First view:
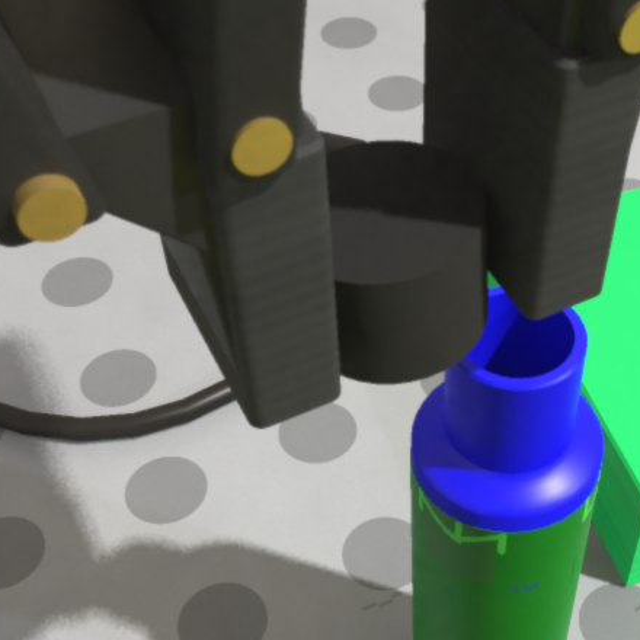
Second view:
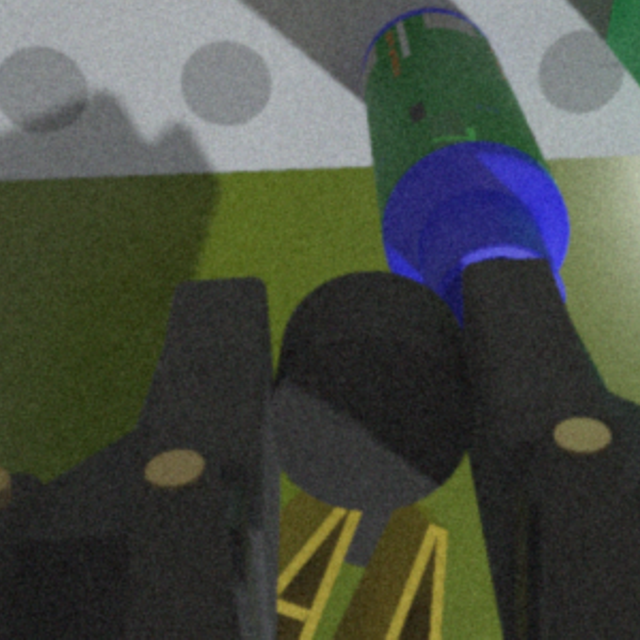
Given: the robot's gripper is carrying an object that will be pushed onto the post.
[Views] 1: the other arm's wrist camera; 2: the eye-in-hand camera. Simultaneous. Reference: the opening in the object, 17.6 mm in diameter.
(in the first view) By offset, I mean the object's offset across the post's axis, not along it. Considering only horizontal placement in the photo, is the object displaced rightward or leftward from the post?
It's displaced leftward.

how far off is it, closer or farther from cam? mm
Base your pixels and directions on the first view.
closer, 7 mm

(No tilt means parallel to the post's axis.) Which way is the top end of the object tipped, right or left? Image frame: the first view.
It's tipped left.

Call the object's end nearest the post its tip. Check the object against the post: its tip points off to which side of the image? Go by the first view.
Right

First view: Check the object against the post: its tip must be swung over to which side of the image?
Left
